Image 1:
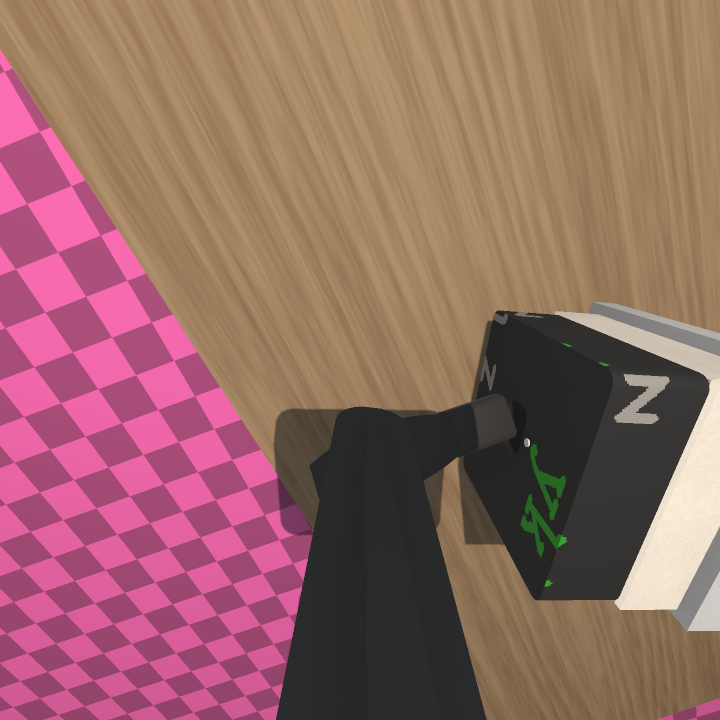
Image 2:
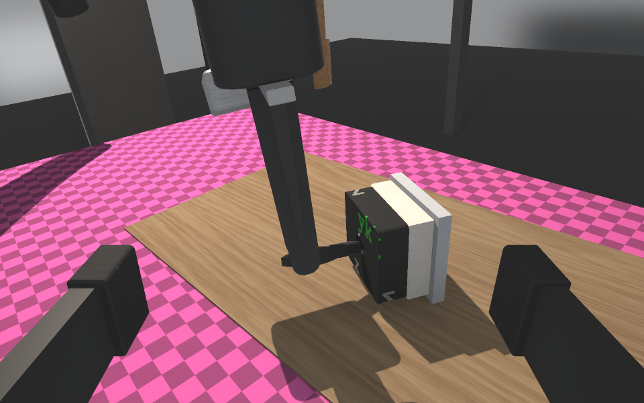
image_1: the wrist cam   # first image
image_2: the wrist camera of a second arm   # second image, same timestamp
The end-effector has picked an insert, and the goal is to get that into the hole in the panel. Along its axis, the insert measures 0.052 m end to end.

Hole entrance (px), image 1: (513, 426)
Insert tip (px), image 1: (503, 415)
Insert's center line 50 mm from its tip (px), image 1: (322, 478)
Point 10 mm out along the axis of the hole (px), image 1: (476, 424)
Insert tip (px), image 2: (355, 247)
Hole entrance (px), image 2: (359, 245)
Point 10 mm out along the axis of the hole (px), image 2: (344, 248)
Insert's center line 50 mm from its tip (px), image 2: (287, 261)
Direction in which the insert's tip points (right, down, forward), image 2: [0.84, -0.10, 0.54]
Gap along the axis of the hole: 2 mm
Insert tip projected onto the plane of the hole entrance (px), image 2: (358, 246)
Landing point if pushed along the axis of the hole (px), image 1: (511, 415)
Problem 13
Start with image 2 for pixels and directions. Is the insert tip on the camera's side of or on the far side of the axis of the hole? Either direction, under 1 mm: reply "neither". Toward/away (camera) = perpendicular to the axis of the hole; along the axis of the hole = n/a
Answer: Far side
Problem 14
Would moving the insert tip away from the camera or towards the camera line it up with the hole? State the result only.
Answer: Towards
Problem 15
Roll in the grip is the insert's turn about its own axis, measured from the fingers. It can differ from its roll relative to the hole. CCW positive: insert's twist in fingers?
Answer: +31°
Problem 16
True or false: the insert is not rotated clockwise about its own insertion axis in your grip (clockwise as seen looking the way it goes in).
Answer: True
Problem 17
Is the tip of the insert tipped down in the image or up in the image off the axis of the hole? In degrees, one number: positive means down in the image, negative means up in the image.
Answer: 1
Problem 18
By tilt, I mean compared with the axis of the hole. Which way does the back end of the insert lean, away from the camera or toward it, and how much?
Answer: Toward the camera, 20 degrees.
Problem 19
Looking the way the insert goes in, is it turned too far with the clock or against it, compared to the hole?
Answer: Against it
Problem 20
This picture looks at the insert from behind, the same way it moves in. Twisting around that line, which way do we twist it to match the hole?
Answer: Clockwise.
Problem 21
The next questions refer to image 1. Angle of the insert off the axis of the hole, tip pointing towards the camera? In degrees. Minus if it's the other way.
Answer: -4
